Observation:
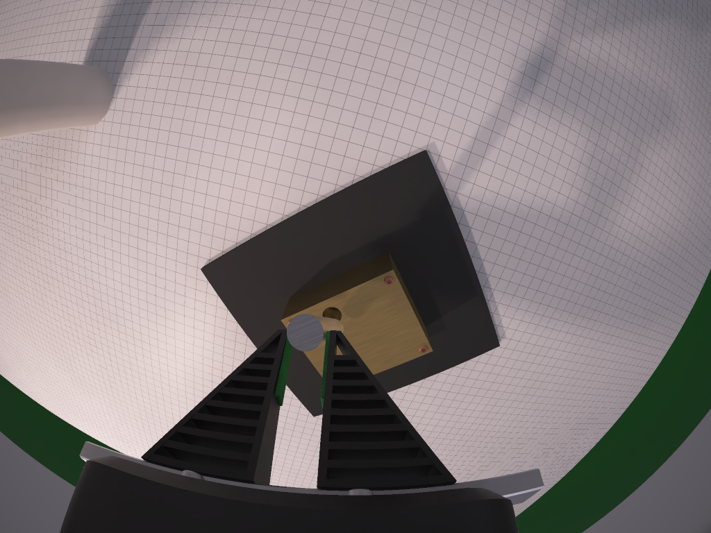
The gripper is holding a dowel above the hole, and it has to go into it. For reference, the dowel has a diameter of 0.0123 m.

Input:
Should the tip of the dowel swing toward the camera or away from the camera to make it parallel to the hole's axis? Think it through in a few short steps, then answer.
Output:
Tip at (333,328)
50 mm back along its center line: (321,330)
If it were straight, that would be at (326,386)
The difference has a component of 44.2 px toward the camera
At about 1.66 px/mm, that's 44.2 / 1.66 = 26.6 mm
Its tail end leans asin(26.6 / 50) = 32° that way, so its tip points away from the camera
So: toward
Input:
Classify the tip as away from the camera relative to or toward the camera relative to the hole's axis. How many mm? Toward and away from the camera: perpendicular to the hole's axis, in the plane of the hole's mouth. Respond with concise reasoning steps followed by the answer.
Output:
Tip at (333,328), hole at (332,315)
Gap along the axis ≈ 22.6 mm
Pushed straight in, it lands at (335,310)
Its miss has a component of 5.9 px toward the camera
Scale that way ≈ 1.29 px/mm
Offset = 5.9 / 1.29 = 4.6 mm
So: toward, 4.6 mm
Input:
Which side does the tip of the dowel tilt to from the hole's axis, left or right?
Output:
right
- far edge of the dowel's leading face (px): (331,338)
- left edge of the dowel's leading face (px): (323,327)
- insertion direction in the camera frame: [0.01, -0.38, 0.92]
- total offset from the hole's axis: 4.9 mm
